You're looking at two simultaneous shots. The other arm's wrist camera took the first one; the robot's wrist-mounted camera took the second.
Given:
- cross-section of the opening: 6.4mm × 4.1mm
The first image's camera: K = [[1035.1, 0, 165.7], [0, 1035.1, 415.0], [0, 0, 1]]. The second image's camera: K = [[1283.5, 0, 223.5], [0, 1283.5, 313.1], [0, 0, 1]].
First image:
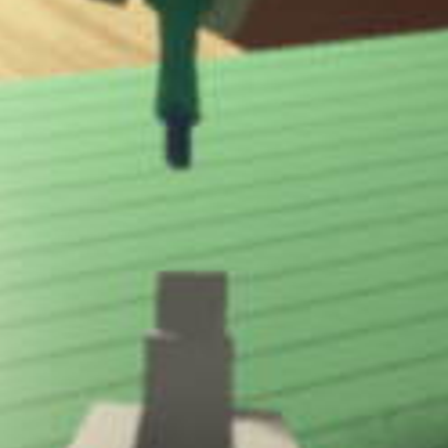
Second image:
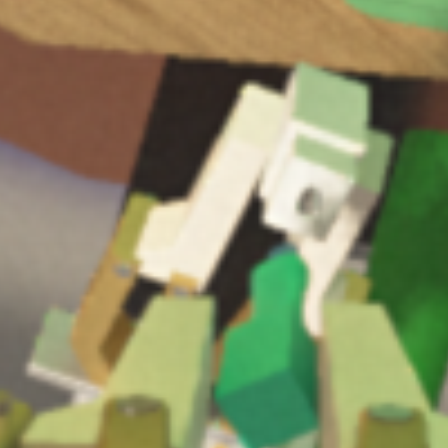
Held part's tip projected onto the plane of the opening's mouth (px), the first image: [172, 282]

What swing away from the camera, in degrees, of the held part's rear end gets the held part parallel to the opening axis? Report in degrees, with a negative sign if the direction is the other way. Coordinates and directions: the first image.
-8

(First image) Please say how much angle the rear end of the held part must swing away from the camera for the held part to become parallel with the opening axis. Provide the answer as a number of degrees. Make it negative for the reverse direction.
-8

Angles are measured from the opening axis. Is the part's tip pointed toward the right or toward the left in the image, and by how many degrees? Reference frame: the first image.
Toward the right, 2°
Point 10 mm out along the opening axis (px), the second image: [306, 226]
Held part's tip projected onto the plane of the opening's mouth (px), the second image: [291, 193]
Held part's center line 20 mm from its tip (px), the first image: [177, 75]
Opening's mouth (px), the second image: [309, 201]

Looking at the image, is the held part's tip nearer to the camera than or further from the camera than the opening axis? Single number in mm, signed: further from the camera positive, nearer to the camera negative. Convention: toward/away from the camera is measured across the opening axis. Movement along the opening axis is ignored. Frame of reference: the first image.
0
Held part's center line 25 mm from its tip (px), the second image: [278, 311]
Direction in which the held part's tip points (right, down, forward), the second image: [0.08, -0.40, 0.91]
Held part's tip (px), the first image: [177, 163]
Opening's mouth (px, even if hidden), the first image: [192, 282]

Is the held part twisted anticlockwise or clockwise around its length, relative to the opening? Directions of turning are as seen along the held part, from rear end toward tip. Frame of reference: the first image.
Clockwise

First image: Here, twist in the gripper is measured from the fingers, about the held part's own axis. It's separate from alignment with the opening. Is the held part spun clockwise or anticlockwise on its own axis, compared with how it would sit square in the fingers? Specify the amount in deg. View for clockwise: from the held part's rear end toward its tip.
Unclear from this view: somewhere between 3° clockwise and 34° anticlockwise. A closer look or another angle would help.
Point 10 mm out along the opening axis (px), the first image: [194, 232]
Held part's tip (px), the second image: [284, 254]
